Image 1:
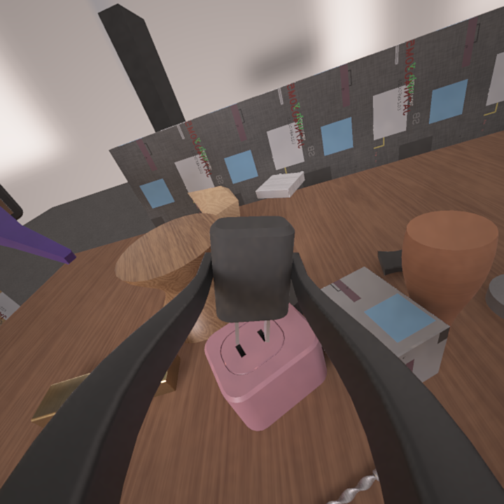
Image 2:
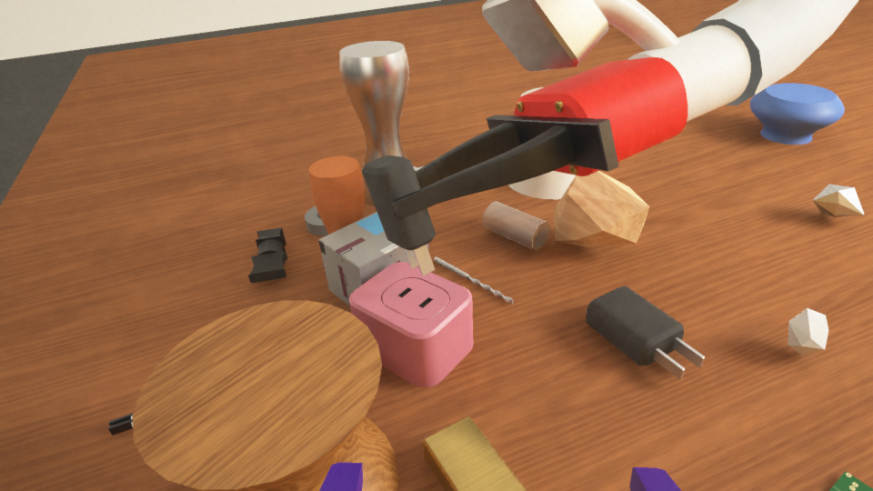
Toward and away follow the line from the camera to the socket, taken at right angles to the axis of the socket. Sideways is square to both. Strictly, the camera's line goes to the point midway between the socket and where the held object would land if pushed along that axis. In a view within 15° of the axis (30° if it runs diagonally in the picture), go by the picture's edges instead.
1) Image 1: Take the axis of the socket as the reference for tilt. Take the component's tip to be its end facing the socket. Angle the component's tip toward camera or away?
away
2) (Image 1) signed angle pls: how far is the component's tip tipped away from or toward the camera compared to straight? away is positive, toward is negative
-1.7°
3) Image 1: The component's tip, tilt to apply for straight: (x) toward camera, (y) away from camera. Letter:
y
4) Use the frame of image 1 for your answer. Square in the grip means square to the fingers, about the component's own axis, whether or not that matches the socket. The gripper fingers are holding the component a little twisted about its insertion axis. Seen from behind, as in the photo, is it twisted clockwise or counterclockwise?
Counterclockwise
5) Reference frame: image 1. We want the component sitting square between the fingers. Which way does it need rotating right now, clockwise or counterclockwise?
It needs rotating clockwise, by 5.4°.
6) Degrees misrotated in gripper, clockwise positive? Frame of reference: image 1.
-5.4°
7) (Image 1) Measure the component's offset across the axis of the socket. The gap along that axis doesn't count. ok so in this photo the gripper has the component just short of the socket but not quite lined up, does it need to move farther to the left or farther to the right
farther to the left
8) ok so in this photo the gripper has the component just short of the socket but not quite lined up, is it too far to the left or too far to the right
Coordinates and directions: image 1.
too far to the right
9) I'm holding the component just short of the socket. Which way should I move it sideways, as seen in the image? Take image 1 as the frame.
Left.
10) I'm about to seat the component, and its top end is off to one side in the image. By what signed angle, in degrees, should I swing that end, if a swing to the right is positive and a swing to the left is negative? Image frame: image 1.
-19.0°
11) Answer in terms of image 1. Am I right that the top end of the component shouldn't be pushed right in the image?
Yes
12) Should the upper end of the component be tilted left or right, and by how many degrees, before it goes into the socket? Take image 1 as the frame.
Left, 19.0 degrees
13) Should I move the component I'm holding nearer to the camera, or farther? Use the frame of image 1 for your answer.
I should move it farther.
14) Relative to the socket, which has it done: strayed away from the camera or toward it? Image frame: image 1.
toward
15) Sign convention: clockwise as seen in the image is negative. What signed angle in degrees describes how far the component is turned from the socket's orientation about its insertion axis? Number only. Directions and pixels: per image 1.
-22.2
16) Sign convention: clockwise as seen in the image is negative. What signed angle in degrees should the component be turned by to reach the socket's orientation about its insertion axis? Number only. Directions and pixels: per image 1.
22.2
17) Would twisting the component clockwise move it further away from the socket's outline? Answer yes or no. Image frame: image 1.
Yes
